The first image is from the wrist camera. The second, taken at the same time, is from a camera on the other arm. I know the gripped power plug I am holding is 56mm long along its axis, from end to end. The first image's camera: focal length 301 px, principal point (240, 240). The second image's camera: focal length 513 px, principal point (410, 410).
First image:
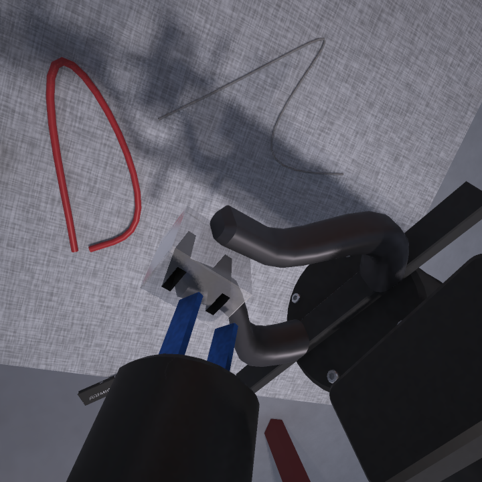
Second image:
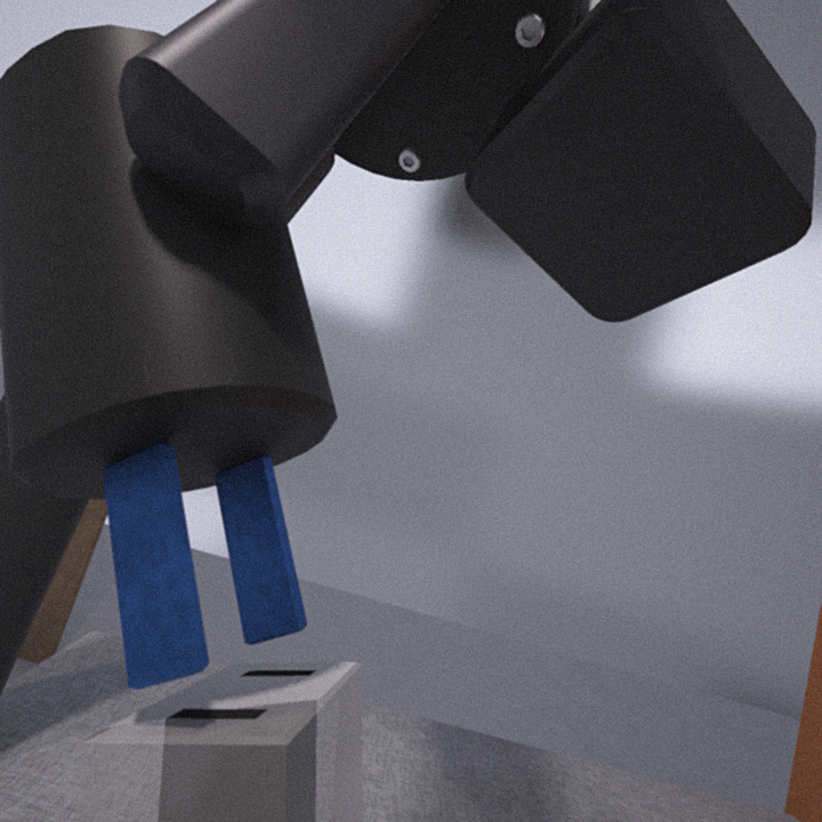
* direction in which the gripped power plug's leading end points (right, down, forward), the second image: [0.28, 0.92, -0.27]
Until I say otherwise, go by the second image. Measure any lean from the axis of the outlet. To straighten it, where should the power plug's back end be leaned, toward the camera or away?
It should be leaned toward the camera.
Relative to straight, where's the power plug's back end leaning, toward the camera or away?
It's leaning away from the camera.
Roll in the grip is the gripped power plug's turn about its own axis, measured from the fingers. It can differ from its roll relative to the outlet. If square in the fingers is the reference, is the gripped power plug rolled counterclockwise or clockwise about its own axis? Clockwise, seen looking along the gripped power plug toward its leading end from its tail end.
counterclockwise
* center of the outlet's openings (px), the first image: (196, 292)
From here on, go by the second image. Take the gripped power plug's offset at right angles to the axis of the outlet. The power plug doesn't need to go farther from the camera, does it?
Yes, it does.
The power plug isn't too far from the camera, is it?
No, it isn't.
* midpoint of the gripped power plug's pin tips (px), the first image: (209, 311)
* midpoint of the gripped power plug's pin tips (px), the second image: (230, 656)
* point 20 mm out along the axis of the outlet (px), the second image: (260, 469)
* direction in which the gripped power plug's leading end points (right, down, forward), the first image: [0.15, -0.65, 0.74]
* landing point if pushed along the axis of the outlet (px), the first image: (211, 301)
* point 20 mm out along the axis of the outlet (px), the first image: (182, 362)
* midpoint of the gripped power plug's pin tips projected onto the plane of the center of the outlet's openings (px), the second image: (228, 706)
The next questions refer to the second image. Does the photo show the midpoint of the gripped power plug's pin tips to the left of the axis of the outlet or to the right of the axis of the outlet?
left
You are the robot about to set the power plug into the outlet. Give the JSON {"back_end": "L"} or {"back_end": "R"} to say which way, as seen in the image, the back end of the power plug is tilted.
{"back_end": "L"}
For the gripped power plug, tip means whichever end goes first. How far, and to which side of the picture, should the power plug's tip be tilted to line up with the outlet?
13° to the left
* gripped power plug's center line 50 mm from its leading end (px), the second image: (147, 180)
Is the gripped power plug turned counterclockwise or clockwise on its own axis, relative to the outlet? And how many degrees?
clockwise, 15°
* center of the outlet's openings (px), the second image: (252, 690)
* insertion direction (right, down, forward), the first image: [0.00, -0.50, 0.87]
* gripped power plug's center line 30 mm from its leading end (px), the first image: (167, 465)
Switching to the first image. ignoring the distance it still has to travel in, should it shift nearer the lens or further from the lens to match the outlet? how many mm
nearer the lens, 2.2 mm
